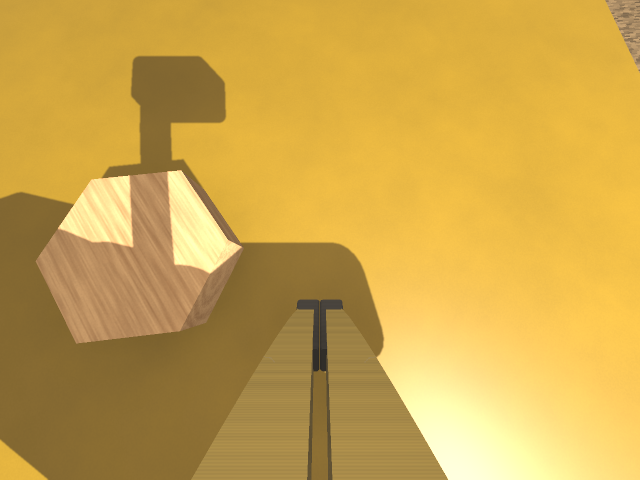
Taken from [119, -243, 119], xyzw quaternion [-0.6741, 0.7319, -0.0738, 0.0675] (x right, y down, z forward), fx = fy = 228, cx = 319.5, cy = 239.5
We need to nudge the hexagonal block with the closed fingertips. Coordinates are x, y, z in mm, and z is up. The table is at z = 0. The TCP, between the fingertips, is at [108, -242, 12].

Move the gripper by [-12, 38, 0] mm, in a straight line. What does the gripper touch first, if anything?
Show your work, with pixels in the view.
Path of the gripper's tip: [319, 310] to [236, 346]
Height above the table: 12 mm to 12 mm
Nothing is in the way.
Answer: Nothing

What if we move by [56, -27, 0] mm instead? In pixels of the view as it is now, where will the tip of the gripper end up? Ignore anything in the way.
[363, 189]

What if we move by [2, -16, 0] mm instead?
[355, 303]

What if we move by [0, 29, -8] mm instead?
[260, 314]

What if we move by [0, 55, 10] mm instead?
[183, 325]

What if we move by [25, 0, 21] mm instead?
[314, 247]

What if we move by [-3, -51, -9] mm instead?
[423, 307]
